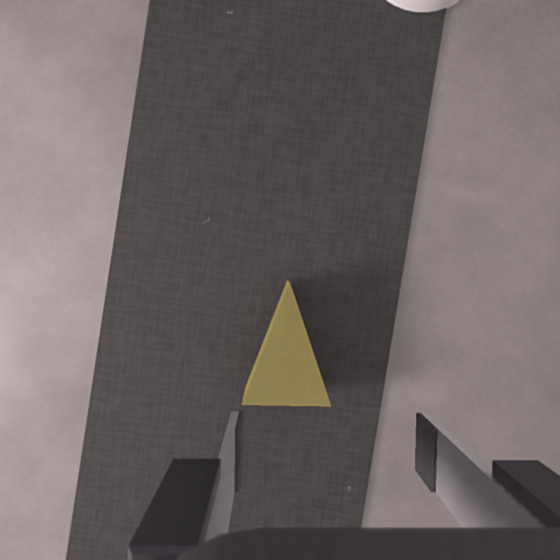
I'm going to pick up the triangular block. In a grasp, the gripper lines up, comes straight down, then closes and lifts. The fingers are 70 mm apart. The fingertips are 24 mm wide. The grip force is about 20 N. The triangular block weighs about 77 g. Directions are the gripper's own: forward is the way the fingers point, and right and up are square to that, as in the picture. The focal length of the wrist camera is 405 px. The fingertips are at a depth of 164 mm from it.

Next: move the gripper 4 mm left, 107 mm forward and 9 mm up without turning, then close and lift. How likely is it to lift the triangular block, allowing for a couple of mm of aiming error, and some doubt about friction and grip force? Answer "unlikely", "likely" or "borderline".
borderline

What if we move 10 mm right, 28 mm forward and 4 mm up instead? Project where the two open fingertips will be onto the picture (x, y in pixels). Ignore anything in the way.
(268, 406) and (414, 407)

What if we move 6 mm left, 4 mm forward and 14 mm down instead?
(228, 468) and (396, 469)

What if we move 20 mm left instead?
(194, 439) and (367, 440)

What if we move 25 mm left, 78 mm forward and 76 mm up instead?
(210, 257) and (329, 259)

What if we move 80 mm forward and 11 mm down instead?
(251, 403) and (367, 404)

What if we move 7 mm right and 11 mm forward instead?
(260, 429) and (421, 430)

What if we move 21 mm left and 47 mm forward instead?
(208, 401) and (343, 402)
